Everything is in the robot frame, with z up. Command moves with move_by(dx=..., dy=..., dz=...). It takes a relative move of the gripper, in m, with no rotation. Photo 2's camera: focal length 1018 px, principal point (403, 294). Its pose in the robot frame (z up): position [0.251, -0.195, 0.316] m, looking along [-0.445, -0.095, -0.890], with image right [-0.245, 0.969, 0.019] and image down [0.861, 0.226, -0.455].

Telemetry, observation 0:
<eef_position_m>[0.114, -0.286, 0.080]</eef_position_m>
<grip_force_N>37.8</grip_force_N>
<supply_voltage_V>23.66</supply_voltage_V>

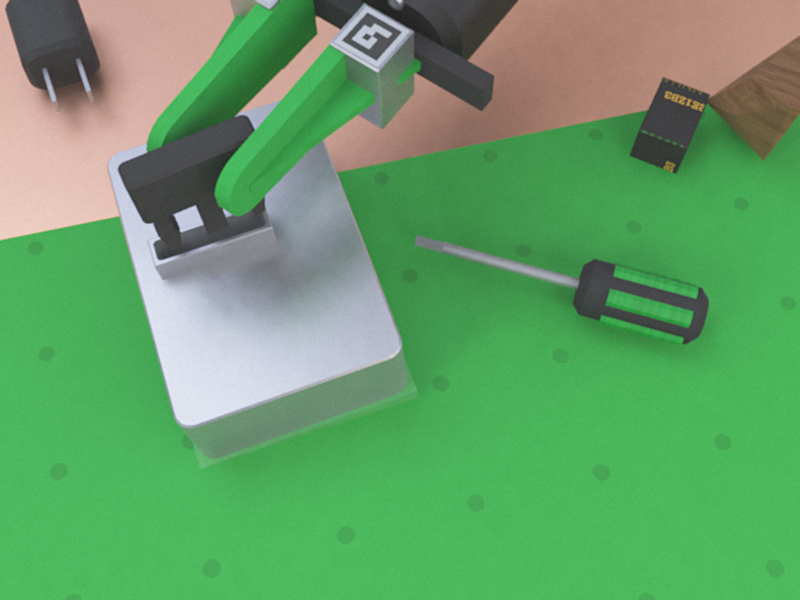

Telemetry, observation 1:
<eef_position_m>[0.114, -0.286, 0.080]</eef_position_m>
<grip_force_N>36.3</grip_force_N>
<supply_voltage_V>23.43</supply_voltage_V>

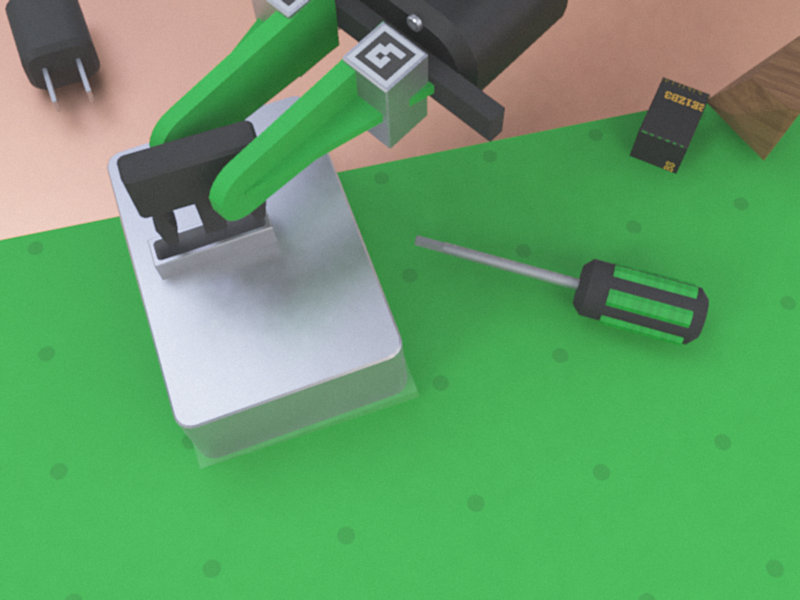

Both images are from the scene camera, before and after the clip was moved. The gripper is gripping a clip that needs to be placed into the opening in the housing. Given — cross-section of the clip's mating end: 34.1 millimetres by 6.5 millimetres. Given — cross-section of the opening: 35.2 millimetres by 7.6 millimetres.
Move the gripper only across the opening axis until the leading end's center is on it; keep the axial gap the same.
move_by(dx=0.002, dy=-0.002, dz=0.000)
